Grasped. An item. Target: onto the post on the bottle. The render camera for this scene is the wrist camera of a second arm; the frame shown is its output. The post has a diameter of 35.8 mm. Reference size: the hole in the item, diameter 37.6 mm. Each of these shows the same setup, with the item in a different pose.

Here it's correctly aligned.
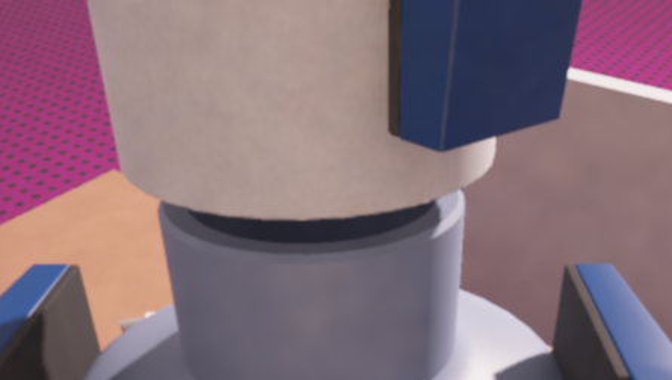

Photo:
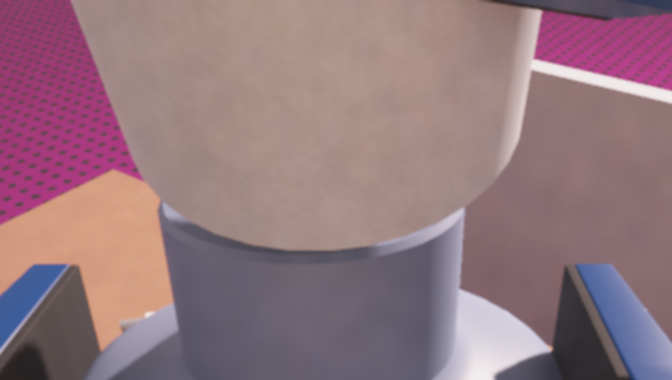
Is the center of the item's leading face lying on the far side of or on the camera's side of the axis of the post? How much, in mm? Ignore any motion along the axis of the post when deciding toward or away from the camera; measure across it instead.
camera's side, 3 mm
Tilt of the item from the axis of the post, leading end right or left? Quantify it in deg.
right, 2.9°
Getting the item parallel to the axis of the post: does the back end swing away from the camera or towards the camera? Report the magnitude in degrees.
away, 23.4°
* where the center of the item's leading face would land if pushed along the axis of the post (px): (329, 200)
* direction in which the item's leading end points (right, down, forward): [0.02, 0.55, 0.83]

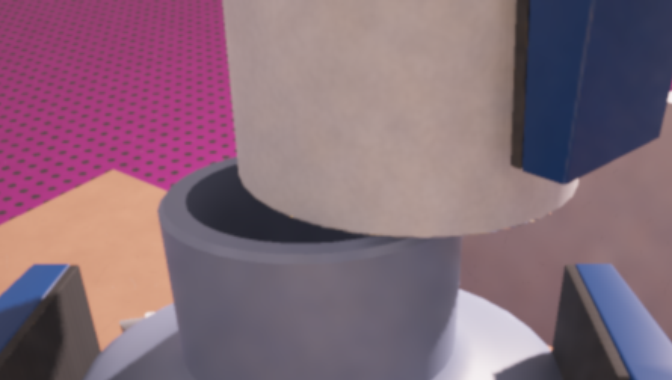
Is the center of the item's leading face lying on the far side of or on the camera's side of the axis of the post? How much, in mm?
far side, 6 mm
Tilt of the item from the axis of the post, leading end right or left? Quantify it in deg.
left, 1.1°
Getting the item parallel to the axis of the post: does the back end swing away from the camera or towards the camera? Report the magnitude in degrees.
away, 1.5°
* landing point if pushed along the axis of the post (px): (407, 172)
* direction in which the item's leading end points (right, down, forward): [-0.02, 0.82, 0.57]

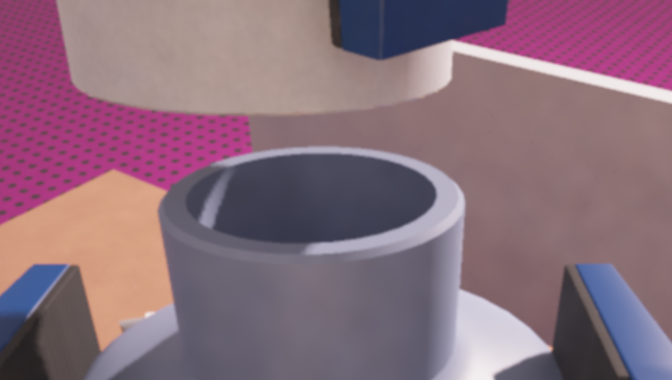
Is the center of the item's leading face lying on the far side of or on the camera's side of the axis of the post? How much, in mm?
far side, 5 mm
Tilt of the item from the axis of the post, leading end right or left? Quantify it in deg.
left, 1.3°
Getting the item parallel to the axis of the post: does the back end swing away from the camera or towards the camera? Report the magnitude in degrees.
towards, 2.0°
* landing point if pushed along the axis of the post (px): (275, 179)
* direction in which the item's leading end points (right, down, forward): [-0.02, 0.86, 0.51]
